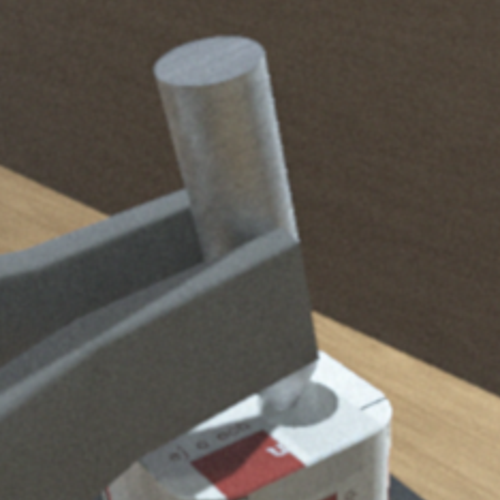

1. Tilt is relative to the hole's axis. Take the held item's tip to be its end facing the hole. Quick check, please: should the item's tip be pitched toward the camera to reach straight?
Yes

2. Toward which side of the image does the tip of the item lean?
Right

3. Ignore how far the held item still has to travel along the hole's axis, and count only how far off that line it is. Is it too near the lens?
Yes

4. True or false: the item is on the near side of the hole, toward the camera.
True

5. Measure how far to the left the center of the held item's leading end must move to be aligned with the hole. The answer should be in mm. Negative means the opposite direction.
-2

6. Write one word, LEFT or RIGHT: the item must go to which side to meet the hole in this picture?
RIGHT

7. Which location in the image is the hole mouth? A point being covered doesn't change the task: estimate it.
(296, 402)

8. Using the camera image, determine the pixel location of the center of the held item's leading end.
(285, 401)

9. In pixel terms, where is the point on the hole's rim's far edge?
(295, 379)

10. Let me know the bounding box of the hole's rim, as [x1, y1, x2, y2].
[254, 379, 339, 427]

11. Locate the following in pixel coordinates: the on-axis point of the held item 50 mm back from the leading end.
(216, 95)

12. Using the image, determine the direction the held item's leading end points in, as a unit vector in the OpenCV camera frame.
[0.12, 0.70, 0.70]

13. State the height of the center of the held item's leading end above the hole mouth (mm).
2 mm

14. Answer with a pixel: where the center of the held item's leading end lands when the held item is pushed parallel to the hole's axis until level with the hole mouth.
(285, 411)

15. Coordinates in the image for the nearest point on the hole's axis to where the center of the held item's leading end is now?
(296, 392)
